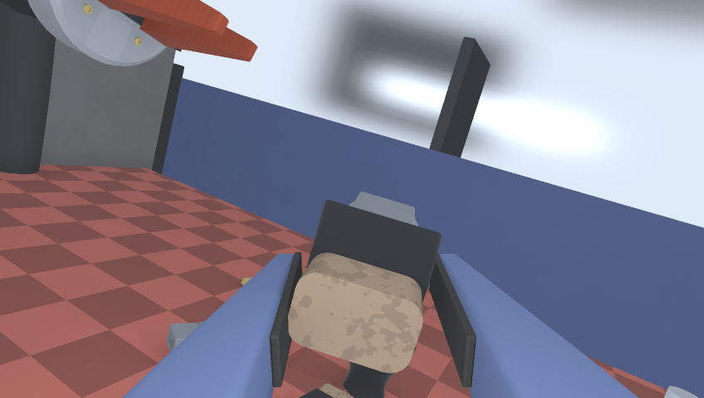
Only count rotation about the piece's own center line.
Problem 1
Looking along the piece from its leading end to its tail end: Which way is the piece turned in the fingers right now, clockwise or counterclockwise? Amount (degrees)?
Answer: counterclockwise, 15°

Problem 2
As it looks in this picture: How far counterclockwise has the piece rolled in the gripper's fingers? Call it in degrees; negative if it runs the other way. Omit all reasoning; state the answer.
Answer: -15
